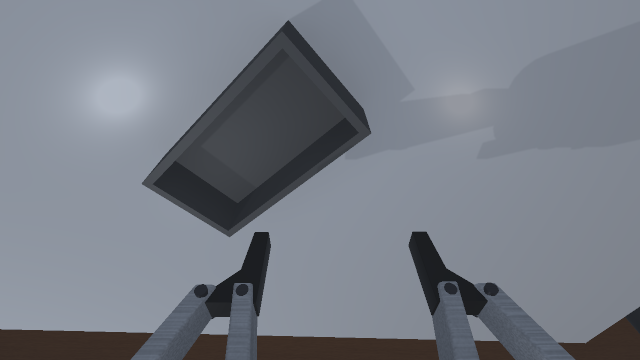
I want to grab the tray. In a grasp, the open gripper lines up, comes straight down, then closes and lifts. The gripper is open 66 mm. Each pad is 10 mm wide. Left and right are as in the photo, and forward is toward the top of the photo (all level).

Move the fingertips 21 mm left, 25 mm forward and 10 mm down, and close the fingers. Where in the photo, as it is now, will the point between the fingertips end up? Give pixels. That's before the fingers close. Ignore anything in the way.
[294, 184]

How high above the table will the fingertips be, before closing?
41 mm

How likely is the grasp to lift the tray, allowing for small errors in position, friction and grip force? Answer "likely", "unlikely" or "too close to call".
unlikely
